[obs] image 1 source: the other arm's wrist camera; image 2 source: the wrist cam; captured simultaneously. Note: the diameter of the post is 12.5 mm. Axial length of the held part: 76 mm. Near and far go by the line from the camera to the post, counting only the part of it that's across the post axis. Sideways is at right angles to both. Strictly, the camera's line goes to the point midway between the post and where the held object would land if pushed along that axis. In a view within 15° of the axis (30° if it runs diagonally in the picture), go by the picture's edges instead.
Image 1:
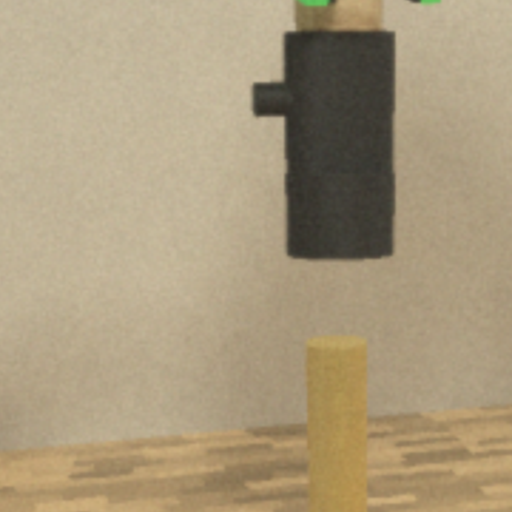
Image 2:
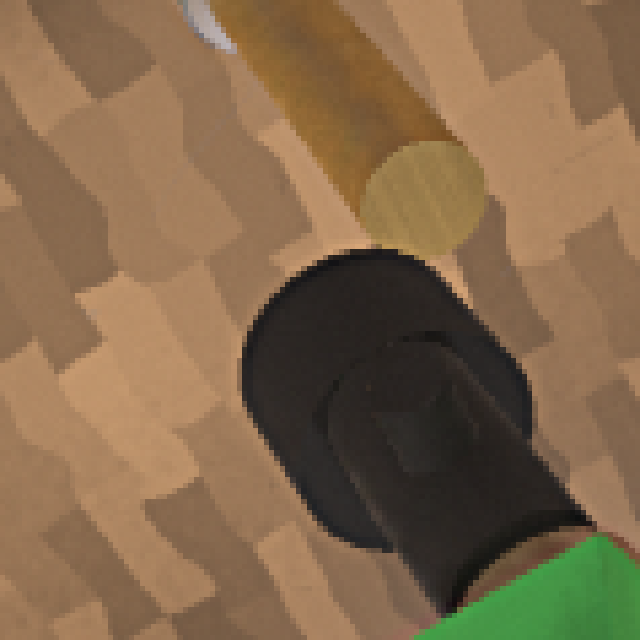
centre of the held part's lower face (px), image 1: [340, 255]
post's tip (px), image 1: [336, 341]
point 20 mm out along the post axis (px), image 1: [334, 239]
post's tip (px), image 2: [425, 201]
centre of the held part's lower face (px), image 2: [351, 354]
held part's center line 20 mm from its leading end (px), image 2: [447, 482]
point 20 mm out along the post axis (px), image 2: [503, 303]
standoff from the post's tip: 19.1 mm
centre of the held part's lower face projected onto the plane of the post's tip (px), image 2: [289, 252]
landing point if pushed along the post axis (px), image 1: [341, 357]
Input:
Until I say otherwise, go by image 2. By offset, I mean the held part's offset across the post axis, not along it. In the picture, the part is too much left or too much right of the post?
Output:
Too much left
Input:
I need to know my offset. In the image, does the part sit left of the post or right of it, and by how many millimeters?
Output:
Left of it, 13.1 mm
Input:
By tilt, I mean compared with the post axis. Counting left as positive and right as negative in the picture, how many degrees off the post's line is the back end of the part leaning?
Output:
-4°
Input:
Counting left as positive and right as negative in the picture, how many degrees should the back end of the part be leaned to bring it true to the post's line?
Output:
4°
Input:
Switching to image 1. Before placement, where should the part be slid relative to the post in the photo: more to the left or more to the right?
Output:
It should be slid more to the left.
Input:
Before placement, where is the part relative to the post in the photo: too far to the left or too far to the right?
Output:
It's too far to the right.
